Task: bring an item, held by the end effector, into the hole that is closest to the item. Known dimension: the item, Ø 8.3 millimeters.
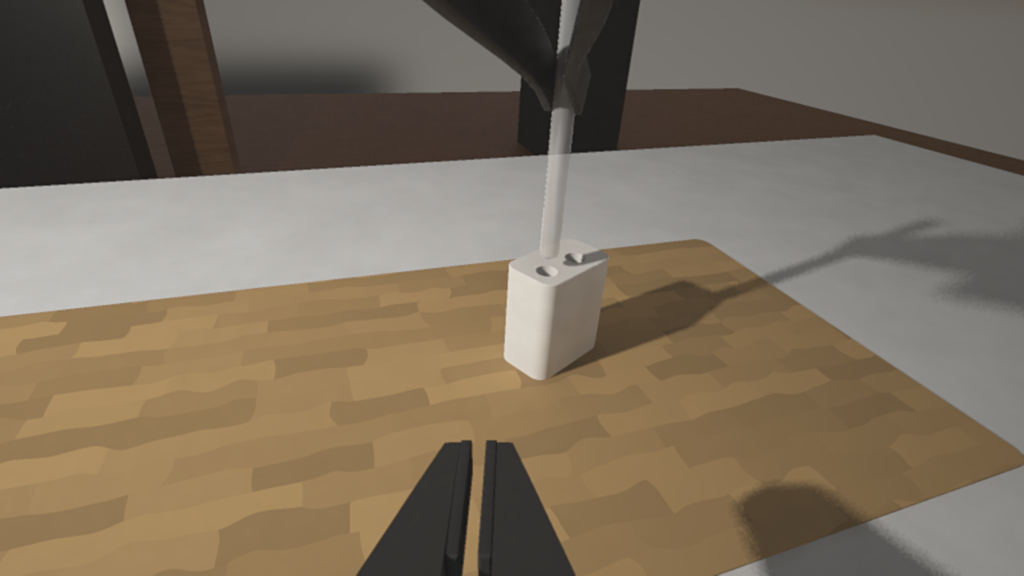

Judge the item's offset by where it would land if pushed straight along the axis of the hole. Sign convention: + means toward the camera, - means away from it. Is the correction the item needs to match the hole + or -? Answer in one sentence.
The correction is +.
